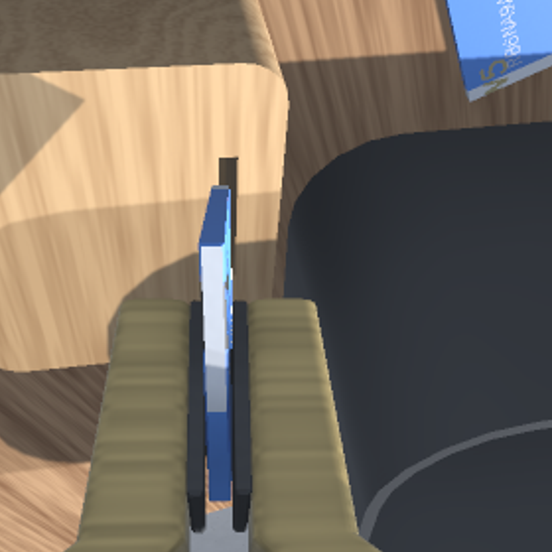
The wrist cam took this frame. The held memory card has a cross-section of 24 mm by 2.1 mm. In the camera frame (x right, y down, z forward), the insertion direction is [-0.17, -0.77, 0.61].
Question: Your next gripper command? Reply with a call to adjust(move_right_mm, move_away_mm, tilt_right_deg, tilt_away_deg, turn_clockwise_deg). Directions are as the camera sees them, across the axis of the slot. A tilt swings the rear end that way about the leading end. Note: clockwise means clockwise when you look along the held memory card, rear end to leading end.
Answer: adjust(2.1, 9.1, 3, 33, 0)
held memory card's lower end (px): [223, 280]
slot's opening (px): [227, 221]
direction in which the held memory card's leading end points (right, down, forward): [-0.04, -0.33, 0.94]
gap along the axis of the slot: 19.9 mm
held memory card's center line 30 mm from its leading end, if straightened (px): [262, 496]
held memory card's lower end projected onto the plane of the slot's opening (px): [205, 179]
